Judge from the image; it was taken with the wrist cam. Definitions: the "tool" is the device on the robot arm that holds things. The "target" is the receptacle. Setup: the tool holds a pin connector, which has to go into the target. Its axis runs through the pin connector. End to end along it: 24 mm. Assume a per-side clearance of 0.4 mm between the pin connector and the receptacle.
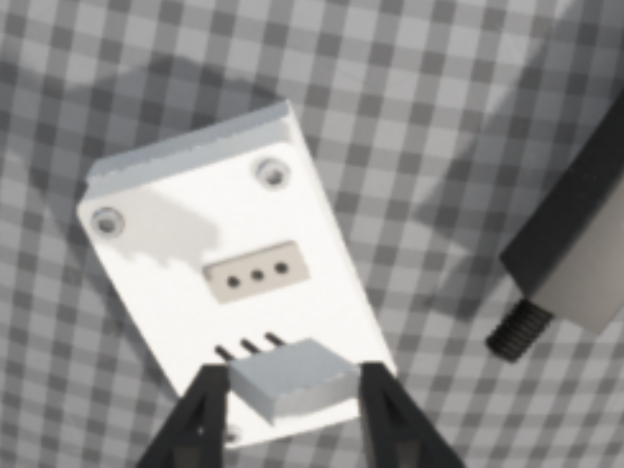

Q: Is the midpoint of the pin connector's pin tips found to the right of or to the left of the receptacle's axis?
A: left

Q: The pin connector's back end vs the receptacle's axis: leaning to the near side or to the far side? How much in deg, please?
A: 13° to the near side

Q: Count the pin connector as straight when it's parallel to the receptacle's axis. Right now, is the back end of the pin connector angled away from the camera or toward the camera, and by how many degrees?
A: Toward the camera, 13 degrees

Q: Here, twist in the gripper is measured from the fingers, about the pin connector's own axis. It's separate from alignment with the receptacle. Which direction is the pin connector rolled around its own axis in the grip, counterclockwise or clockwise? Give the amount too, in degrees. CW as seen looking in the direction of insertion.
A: 3° counterclockwise

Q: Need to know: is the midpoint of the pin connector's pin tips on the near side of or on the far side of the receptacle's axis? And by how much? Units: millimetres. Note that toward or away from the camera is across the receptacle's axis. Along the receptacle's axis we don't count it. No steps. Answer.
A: 5 mm to the far side

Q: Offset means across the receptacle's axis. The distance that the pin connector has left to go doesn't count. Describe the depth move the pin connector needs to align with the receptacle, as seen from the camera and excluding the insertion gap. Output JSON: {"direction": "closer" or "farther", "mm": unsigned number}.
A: {"direction": "closer", "mm": 5}

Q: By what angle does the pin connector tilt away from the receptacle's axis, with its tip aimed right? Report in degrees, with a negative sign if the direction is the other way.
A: -29

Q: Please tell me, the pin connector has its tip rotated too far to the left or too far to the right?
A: Too far to the left.

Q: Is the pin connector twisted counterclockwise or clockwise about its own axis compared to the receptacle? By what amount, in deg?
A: 21° clockwise

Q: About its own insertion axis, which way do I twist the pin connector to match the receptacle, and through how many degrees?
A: Counterclockwise, through 21 degrees.

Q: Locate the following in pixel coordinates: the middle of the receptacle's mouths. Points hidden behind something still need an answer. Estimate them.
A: (256, 275)

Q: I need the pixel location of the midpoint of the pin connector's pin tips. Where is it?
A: (243, 342)

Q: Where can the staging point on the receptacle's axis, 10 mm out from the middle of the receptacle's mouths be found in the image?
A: (256, 304)

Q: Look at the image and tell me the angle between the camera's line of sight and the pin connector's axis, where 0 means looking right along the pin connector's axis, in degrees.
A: 38

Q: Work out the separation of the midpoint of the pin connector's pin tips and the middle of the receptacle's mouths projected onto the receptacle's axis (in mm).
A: 16

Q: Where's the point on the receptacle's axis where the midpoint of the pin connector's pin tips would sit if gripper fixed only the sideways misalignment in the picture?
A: (255, 321)

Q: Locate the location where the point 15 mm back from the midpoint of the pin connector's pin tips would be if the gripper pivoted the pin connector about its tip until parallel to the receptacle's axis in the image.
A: (241, 395)

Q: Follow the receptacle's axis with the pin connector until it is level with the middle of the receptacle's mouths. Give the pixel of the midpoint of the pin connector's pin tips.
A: (245, 295)

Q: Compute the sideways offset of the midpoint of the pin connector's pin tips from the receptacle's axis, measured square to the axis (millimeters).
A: 6
